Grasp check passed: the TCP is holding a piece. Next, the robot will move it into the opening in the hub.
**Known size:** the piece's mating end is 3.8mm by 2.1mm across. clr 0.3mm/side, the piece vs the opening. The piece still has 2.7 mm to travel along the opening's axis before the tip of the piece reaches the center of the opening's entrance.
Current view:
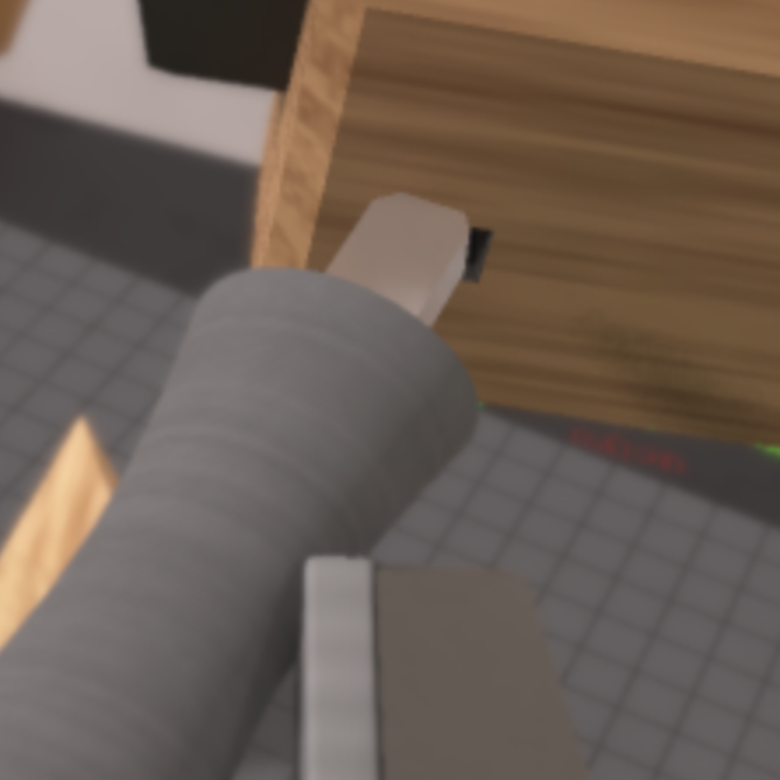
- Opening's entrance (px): (429, 247)
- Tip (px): (430, 216)
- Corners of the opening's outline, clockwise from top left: (381, 214), (490, 232), (476, 280), (368, 263)
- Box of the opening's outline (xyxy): [368, 214, 490, 280]
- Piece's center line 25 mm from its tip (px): (132, 687)
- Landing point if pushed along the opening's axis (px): (431, 171)
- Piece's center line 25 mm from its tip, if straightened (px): (423, 764)
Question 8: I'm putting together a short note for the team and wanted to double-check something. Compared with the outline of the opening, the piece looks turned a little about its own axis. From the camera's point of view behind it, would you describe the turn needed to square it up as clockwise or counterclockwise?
Clockwise
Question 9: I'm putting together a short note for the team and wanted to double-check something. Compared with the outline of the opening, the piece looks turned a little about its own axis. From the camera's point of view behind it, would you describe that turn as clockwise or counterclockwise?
Counterclockwise
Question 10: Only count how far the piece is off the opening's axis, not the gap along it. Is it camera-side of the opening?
Yes.
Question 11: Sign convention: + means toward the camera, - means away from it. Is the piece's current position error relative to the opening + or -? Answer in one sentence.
The error is +.
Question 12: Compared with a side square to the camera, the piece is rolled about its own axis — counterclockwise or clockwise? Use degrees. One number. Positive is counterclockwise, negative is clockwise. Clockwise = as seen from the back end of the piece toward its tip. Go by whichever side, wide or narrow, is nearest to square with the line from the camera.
19
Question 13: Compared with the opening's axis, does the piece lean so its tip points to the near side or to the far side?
Far side
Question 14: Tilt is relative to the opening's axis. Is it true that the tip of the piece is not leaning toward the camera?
Yes
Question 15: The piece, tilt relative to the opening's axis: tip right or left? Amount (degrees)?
Right, 21°
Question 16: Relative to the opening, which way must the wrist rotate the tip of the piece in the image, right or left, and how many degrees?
Left, 21 degrees
